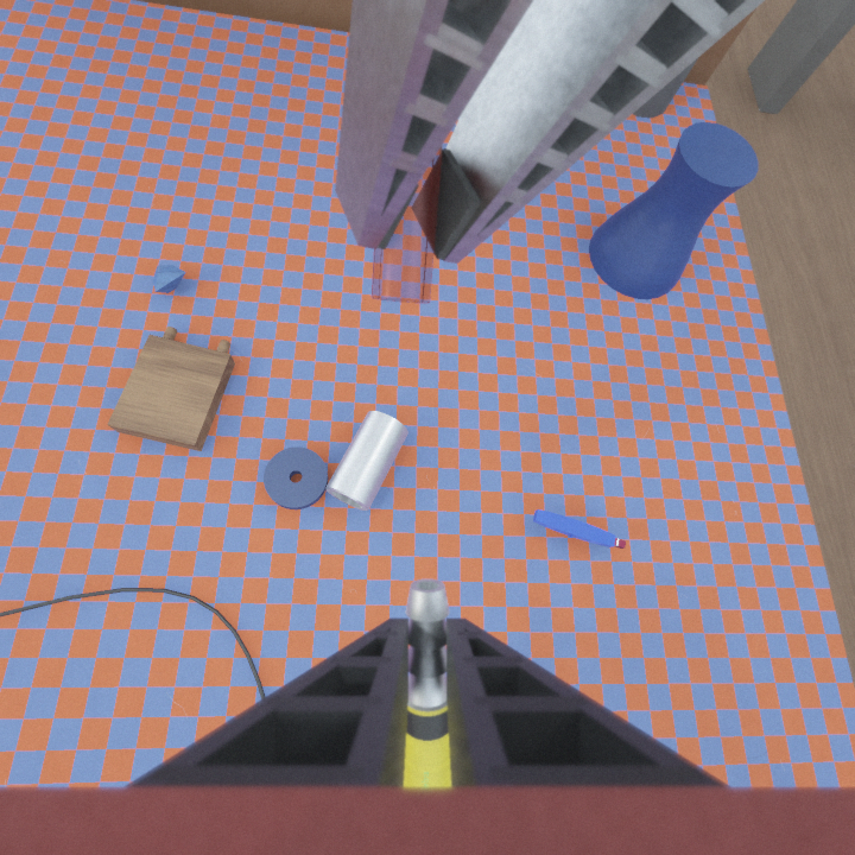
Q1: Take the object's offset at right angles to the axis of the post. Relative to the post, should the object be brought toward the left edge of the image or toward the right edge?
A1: It should be brought toward the right edge.
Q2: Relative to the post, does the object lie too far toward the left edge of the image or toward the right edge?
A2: It lies too far toward the left edge.
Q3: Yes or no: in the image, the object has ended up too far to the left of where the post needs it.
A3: Yes
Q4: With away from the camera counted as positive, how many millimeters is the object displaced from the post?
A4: 9 mm
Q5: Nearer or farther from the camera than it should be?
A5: farther
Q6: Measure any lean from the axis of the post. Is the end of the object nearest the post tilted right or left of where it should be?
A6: left
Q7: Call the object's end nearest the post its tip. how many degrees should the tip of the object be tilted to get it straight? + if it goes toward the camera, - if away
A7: +7°
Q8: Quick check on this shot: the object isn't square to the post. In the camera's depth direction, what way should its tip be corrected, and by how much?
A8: Toward the camera, 7°
